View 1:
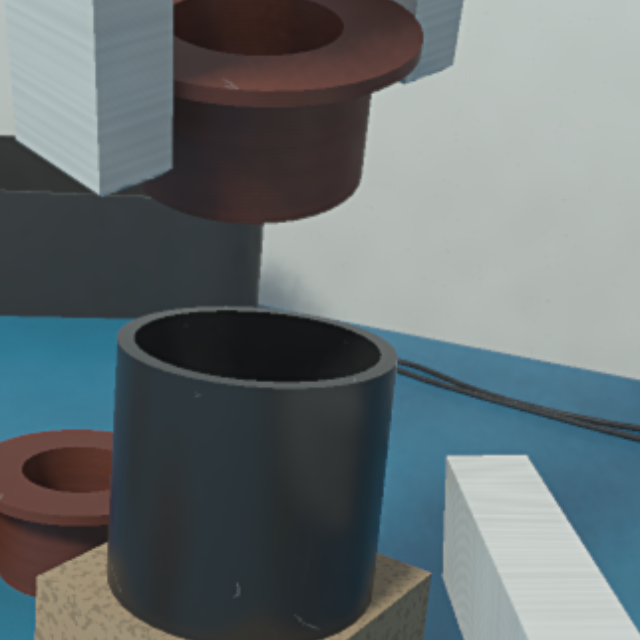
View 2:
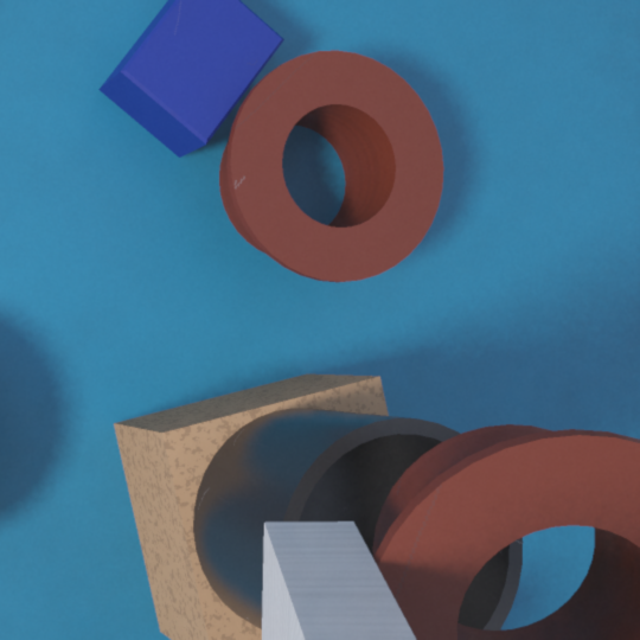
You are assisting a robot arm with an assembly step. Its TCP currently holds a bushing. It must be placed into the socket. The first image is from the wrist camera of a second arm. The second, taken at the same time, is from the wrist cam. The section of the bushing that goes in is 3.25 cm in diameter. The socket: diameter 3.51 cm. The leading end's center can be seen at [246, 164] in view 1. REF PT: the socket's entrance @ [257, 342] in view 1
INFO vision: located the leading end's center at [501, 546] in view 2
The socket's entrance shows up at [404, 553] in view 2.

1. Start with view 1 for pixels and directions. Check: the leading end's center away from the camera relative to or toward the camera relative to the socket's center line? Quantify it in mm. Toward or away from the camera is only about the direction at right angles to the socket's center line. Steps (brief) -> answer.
View 1: leading end at [246, 164], socket at [257, 342]
View 2: leading end at [501, 546], socket at [404, 553]
Let g be the gap along the axis, d the offset away from view 1's camera, and s the offset to the right in view 1
s ≈ -3.4 mm
In view 1 it looks 24.7 mm out along the axis: 0.96 g + 0.28 d = 24.7
In view 2 it looks -4.5 mm across the axis (down is positive): -0.91 d + 0.41 s = -4.5
Solving: g = 24.7 mm, d = 3.4 mm
Answer: Away, 3.4 mm

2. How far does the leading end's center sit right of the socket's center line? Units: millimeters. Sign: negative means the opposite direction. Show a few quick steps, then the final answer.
Leading end at [246, 164], socket at [257, 342]
Gap along the axis ≈ 24.8 mm
Pushed straight in, it lands at [234, 334]
Its miss has a component of 23.8 px left
Scale that way ≈ 6.95 px/mm
Offset = 23.8 / 6.95 = 3.4 mm
Answer: -3.4

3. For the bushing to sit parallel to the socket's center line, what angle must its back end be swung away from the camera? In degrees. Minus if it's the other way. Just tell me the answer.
21

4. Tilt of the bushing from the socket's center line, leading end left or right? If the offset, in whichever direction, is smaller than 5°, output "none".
none
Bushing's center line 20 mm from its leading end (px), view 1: [253, 27]
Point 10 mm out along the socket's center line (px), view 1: [262, 274]
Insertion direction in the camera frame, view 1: [-0.07, 0.97, 0.22]
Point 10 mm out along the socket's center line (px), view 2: [440, 564]
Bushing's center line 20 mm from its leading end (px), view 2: [561, 621]
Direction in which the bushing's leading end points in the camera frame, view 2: [0.02, -0.23, 0.97]
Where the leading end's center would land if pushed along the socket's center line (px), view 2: [402, 520]

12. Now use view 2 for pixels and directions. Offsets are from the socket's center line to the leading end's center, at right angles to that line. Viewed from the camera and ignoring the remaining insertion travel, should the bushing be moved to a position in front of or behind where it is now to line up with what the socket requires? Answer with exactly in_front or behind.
behind

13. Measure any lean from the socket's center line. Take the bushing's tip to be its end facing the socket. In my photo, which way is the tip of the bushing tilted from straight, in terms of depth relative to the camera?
Away from the camera

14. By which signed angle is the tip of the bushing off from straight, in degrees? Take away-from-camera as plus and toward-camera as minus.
+10°
